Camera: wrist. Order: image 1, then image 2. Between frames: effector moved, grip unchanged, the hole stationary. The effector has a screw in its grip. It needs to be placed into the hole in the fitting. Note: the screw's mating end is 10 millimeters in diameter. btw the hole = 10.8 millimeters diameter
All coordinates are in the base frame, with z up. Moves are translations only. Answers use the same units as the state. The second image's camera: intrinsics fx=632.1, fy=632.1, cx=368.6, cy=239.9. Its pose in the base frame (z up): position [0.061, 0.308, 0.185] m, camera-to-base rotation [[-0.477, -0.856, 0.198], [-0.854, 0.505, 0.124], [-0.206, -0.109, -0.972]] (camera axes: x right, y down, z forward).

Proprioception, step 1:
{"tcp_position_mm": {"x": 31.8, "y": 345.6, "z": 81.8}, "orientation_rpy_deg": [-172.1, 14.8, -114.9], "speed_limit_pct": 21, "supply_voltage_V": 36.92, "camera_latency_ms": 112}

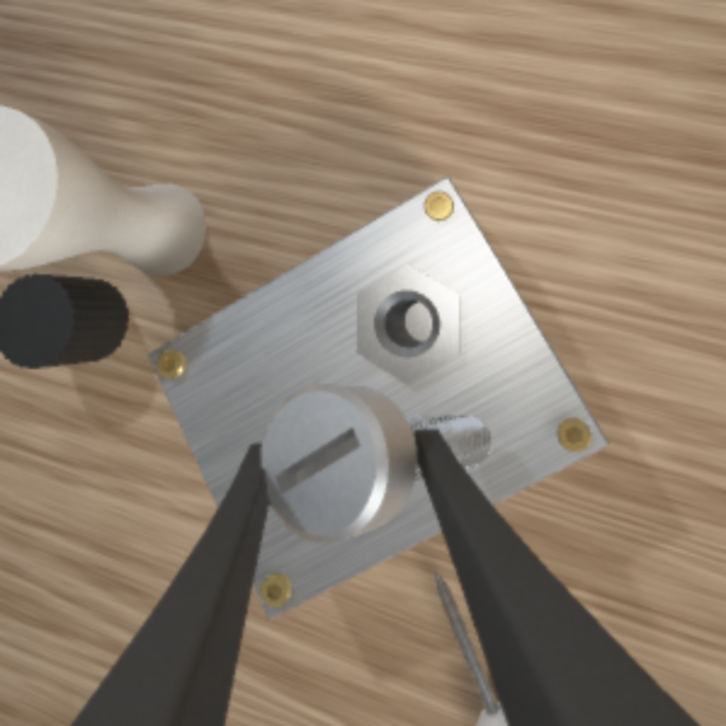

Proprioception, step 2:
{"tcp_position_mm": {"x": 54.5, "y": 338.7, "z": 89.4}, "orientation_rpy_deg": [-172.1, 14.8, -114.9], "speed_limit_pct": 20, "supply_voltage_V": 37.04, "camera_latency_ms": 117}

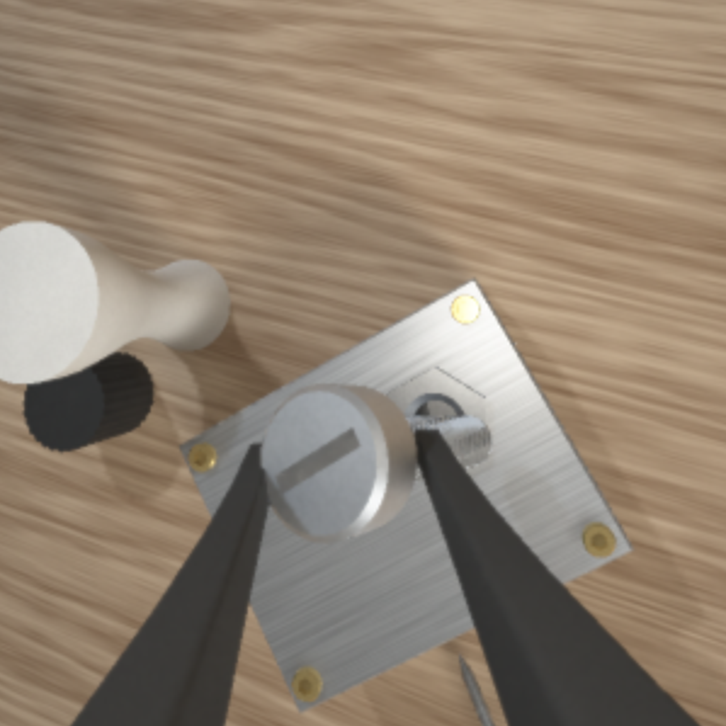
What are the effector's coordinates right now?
{"x": 54.5, "y": 338.7, "z": 89.4}
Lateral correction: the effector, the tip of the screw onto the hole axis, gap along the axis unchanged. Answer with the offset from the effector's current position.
{"x": 4.1, "y": 7.6, "z": 0.0}
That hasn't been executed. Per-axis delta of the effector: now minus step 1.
{"x": 22.7, "y": -6.9, "z": 7.6}
